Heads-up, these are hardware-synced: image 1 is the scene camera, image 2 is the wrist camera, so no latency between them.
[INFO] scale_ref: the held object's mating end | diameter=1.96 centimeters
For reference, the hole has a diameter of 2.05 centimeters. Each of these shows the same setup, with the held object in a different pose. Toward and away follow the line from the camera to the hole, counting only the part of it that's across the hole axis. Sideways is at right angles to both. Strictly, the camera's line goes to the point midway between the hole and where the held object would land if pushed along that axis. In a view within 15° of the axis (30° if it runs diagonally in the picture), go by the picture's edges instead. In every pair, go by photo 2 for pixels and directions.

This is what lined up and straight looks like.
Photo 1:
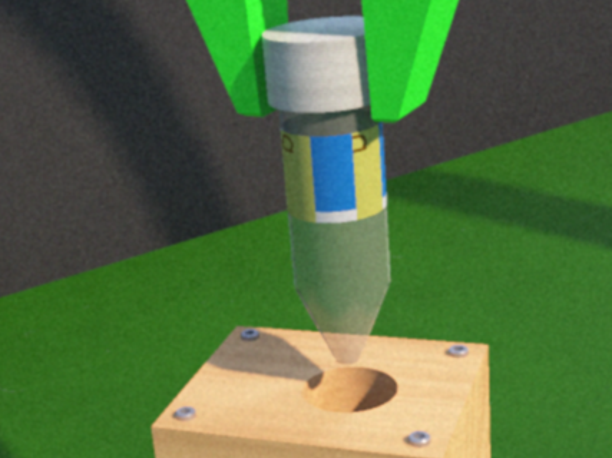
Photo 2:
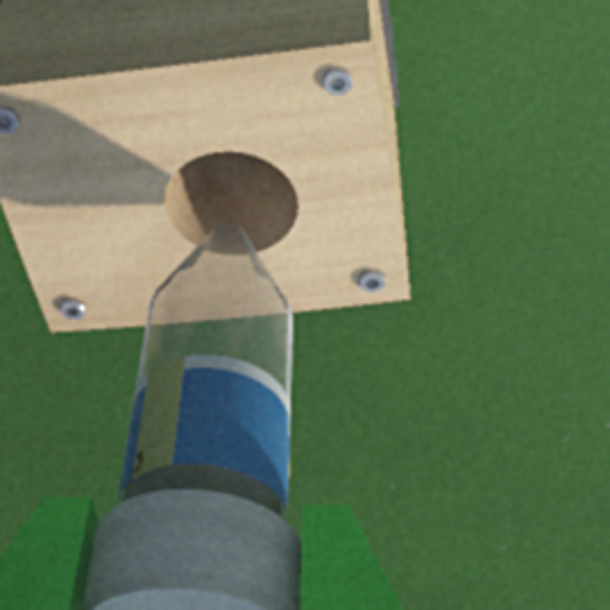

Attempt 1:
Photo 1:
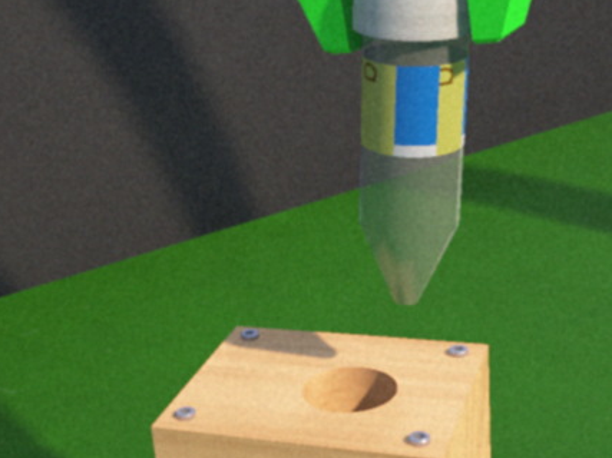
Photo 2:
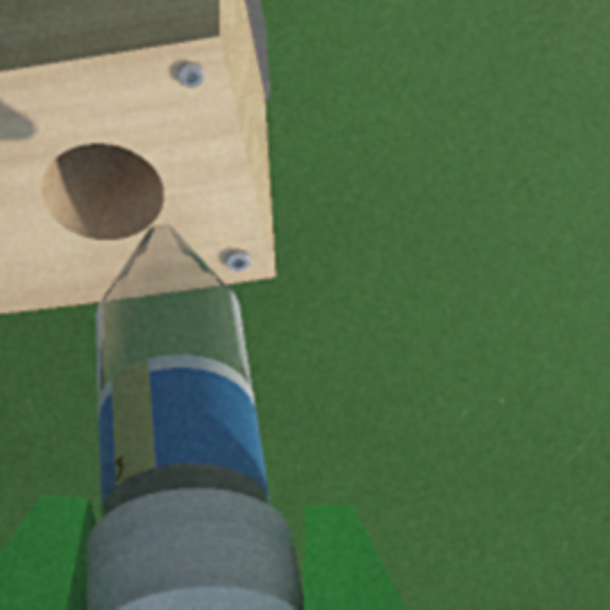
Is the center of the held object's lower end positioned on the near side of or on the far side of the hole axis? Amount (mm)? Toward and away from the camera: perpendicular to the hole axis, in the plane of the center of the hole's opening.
Near side, 8.3 mm
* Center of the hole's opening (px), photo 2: (102, 193)

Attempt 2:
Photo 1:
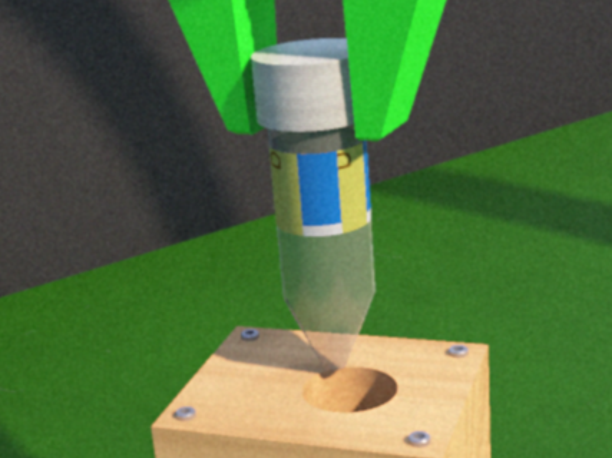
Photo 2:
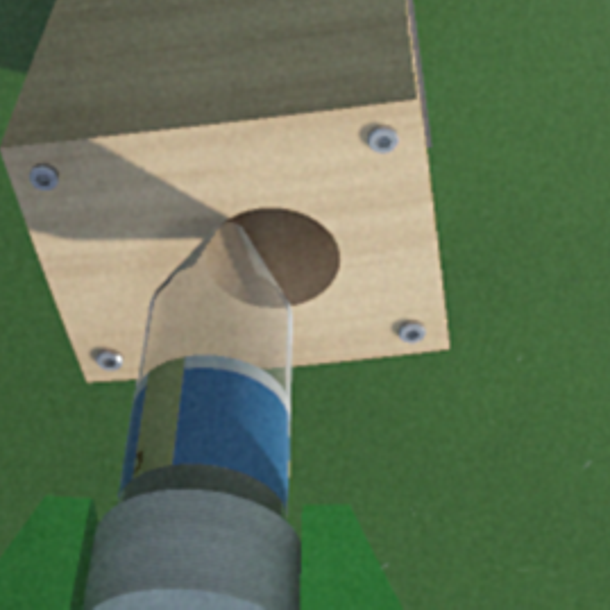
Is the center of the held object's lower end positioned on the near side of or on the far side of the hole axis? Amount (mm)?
Near side, 5.5 mm
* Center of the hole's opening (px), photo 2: (272, 259)

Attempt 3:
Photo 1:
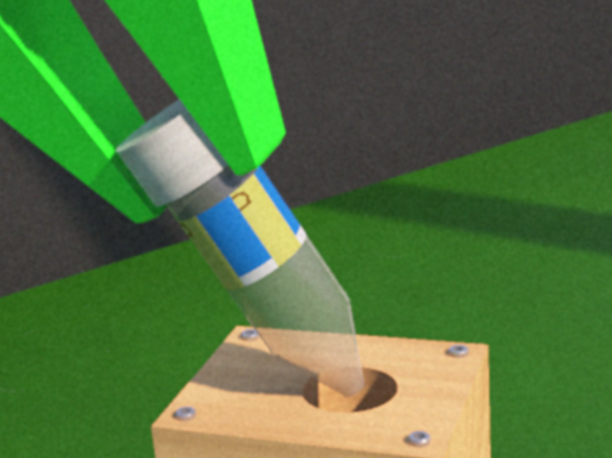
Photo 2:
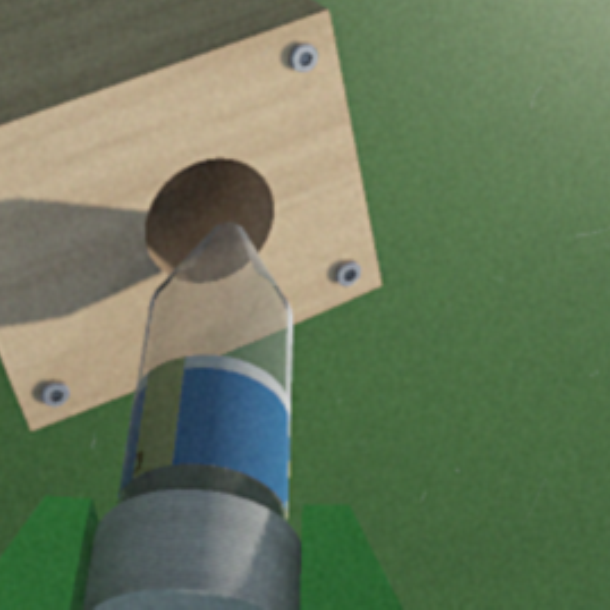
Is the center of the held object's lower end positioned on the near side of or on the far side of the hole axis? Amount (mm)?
Far side, 2.9 mm
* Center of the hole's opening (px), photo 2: (210, 221)

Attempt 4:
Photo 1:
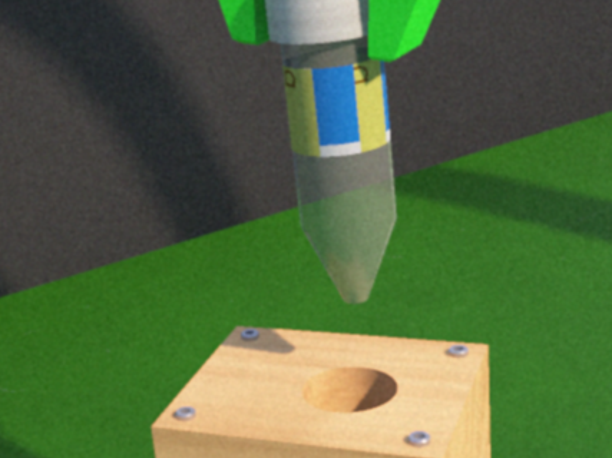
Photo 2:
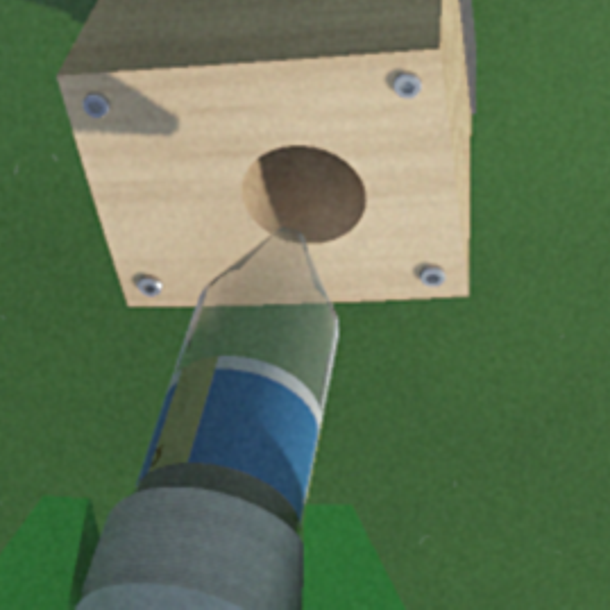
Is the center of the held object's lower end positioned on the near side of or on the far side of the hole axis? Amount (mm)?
Near side, 5.9 mm
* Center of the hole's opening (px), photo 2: (303, 196)
